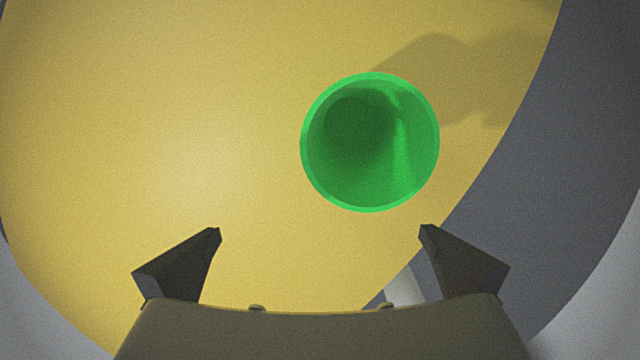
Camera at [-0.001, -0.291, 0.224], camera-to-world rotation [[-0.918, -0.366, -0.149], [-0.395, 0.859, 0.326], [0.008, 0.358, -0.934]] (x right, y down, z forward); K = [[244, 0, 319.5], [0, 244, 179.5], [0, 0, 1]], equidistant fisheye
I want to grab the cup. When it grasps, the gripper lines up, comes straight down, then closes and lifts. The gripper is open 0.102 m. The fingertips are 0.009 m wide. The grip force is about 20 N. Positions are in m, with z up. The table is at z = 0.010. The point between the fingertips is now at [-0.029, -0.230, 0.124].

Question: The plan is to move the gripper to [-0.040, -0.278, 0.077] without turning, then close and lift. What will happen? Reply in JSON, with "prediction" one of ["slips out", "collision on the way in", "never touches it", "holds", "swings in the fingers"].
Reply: {"prediction": "holds"}

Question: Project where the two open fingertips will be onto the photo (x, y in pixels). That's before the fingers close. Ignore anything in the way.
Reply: [284, 136] and [440, 138]

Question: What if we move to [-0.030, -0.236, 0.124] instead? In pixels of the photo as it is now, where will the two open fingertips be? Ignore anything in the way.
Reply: [227, 225] and [428, 221]

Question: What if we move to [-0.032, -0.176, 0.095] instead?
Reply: [225, 266] and [366, 268]

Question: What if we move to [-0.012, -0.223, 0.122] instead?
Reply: [193, 228] and [385, 229]

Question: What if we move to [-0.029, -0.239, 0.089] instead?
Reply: [243, 192] and [406, 189]

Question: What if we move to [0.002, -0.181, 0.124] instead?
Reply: [167, 270] and [327, 281]

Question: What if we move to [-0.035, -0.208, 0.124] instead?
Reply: [224, 265] and [406, 263]

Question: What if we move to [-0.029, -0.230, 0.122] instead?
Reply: [222, 231] and [417, 228]

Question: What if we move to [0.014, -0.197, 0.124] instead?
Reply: [152, 245] and [318, 255]
